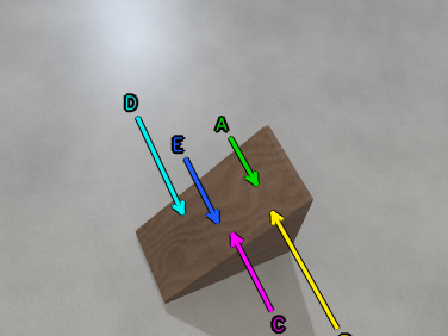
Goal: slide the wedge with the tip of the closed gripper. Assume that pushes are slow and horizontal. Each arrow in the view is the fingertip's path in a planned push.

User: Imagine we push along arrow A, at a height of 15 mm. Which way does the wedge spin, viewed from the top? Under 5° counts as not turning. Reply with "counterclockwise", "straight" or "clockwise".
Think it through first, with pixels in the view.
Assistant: The push goes from (230, 138) to (256, 183).
In the view, it goes mostly down.
The center of mass is at (232, 219).
The push's line passes right of the center of mass.
Pushing down, right of the center of mass, turns it clockwise.
Answer: clockwise
